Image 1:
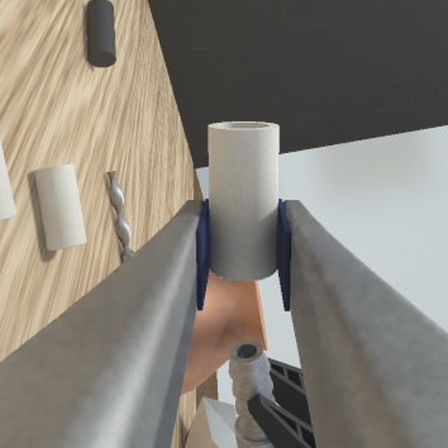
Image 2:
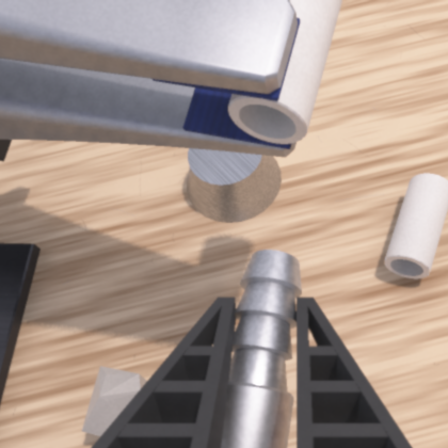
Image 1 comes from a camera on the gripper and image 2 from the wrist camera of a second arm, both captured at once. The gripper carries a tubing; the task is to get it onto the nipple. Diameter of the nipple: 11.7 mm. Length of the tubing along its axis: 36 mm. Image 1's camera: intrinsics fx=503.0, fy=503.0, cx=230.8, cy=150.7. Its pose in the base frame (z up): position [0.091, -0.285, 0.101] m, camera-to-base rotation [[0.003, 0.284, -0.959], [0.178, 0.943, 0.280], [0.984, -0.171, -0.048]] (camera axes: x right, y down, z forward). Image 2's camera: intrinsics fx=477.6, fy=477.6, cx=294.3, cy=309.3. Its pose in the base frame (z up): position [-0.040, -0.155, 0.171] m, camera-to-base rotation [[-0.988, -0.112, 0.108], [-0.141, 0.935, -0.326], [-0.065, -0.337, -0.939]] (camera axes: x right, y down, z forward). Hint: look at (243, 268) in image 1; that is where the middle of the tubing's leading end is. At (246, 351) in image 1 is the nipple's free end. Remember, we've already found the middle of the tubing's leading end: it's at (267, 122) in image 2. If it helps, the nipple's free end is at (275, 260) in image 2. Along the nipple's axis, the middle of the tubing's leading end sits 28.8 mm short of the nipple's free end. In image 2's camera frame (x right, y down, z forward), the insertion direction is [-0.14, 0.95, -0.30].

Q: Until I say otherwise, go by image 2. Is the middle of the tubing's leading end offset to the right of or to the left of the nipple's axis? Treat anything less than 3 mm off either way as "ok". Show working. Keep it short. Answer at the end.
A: Leading end at (267, 122), nipple at (275, 260)
Gap along the axis ≈ 28.8 mm
Pushed straight on, it lands at (243, 250)
Its miss has a component of 33.5 px to the left
Scale that way ≈ 5.31 px/mm
Offset = 33.5 / 5.31 = 6.3 mm
Answer: Left
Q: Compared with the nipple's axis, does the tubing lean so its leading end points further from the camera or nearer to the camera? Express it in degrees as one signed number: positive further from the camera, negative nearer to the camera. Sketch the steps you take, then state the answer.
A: Leading end at (267, 122)
20 mm back along its center line: (291, 36)
If it were straight, that would be at (281, 46)
The difference has a component of 12.6 px nearer to the camera
At about 3.84 px/mm, that's 12.6 / 3.84 = 3.3 mm
Its tail end leans asin(3.3 / 20) = 9° that way, so its leading end points further from the camera
Answer: +9
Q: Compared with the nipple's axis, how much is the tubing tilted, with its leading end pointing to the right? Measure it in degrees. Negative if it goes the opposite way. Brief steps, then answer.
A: Leading end at (267, 122)
20 mm back along its center line: (291, 36)
If it were straight, that would be at (281, 46)
The difference has a component of 8.2 px to the right
At about 4.72 px/mm, that's 8.2 / 4.72 = 1.7 mm
Its tail end leans asin(1.7 / 20) = 5° that way, so its leading end points to the left
Answer: -5
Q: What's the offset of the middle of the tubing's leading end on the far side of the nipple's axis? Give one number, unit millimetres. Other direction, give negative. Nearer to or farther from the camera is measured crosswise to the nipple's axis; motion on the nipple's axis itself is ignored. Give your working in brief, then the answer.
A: Image 2: leading end at (267, 122), nipple at (275, 260)
Image 1: leading end at (243, 268), nipple at (246, 351)
Let g be the gap along the axis, d the offset away from image 2's camera, and s the offset to the right in image 2
s ≈ -6.3 mm
In image 2 it looks 27.3 mm out along the axis: 0.92 g - 0.39 d - 0.01 s = 27.3
In image 1 it looks 2.6 mm across the axis (right is positive): -0.99 d - 0.13 s = 2.6
Solving: g = 28.8 mm, d = -1.8 mm
Answer: -1.8
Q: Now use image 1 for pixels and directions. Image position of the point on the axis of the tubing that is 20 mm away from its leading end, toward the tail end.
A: (243, 189)
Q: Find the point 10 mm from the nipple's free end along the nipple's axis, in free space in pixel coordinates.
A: (241, 320)
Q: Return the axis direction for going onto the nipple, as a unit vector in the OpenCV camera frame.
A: [0.15, 0.95, 0.28]
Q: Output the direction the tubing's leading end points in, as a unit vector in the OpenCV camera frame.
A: [0.00, 0.99, 0.17]
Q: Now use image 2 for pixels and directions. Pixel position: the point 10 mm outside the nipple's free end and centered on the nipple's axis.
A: (283, 213)
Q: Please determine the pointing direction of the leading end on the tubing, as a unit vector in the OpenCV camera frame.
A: [-0.25, 0.96, -0.14]
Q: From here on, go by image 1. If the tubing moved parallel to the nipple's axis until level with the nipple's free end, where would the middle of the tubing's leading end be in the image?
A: (258, 364)
